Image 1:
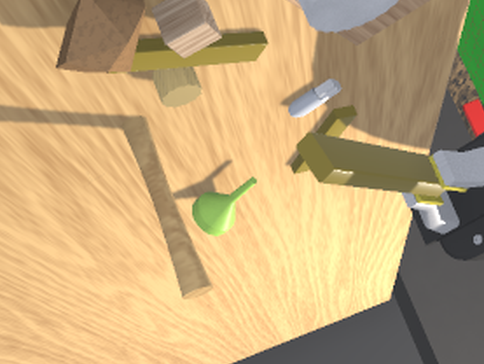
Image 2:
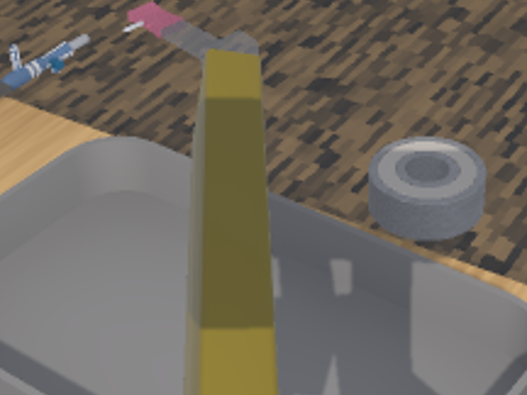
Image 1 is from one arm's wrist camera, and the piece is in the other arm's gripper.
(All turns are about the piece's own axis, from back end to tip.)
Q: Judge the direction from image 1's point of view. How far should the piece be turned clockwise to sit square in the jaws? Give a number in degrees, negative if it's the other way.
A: 12
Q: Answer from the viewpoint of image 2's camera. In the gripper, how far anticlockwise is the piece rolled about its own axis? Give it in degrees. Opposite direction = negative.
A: -12
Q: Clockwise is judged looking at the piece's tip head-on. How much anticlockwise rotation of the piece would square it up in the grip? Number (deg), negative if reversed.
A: -12
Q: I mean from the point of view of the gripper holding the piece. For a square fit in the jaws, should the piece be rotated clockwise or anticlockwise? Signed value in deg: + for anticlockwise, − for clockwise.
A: 12
